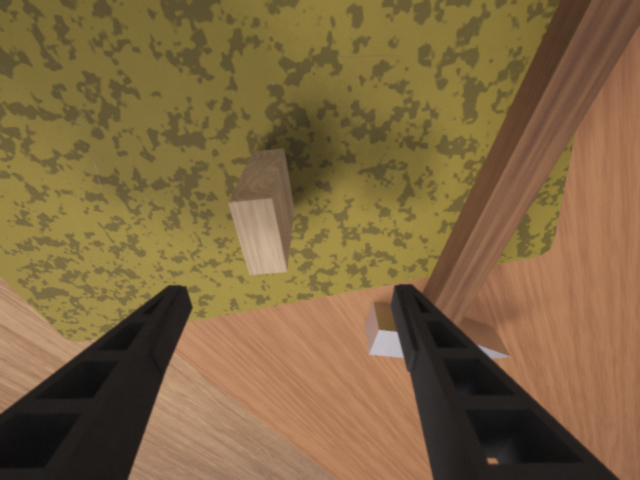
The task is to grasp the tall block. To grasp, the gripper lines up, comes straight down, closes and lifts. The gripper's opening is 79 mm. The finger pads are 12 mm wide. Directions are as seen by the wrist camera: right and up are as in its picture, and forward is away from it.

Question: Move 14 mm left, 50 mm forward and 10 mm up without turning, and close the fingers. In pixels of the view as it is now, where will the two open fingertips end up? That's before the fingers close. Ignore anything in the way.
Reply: (200, 261) and (346, 261)

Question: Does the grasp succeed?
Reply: No

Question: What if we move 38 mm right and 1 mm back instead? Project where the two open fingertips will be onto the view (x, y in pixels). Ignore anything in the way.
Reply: (288, 296) and (490, 295)

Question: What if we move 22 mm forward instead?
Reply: (209, 287) and (381, 287)

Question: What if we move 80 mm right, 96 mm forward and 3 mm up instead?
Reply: (363, 268) and (478, 267)
